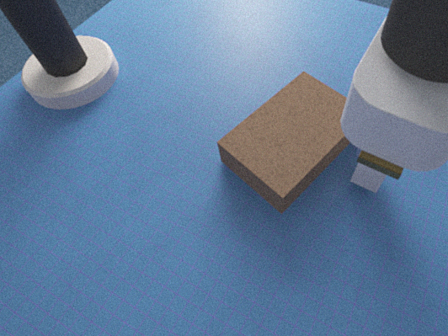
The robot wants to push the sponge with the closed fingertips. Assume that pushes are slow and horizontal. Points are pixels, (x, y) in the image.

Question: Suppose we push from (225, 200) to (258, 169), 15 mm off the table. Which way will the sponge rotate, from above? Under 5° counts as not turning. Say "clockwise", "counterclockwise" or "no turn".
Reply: no turn
